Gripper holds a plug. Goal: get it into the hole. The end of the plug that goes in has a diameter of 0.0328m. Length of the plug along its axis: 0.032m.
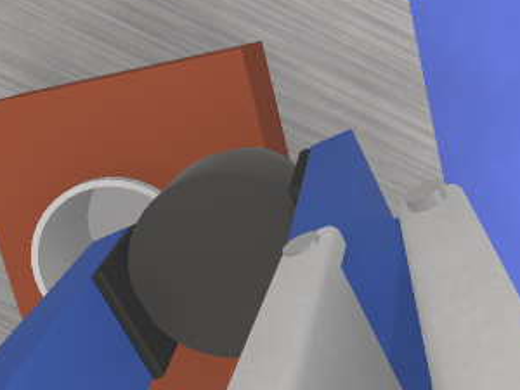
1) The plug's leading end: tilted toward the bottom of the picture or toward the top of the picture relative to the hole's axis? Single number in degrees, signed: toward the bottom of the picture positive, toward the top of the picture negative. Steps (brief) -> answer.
Leading end at [254, 203]
30 mm back along its center line: [231, 263]
If it were straight, that would be at [231, 246]
The difference has a component of 16.9 px toward the bottom of the picture
At about 5.5 px/mm, that's 16.9 / 5.5 = 3.1 mm
Its back end leans asin(3.1 / 30) = 6° that way, so its leading end points toward the top of the picture
Answer: -6
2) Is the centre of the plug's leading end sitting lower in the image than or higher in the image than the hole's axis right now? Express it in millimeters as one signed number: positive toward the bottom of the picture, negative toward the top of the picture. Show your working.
Leading end at [254, 203], hole at [115, 261]
Gap along the axis ≈ 2.8 mm
Pushed straight in, it lands at [256, 200]
Its miss has a component of 61.7 px toward the top of the picture
Scale that way ≈ 4.47 px/mm
Offset = 61.7 / 4.47 = 13.8 mm
Answer: -13.8
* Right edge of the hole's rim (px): [192, 262]
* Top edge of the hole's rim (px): [110, 186]
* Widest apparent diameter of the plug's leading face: 118 px
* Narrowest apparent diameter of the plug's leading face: 109 px
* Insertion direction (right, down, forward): [0.01, -0.22, 0.98]
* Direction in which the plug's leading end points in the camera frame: [0.02, -0.31, 0.95]
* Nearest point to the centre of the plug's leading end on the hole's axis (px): [111, 265]
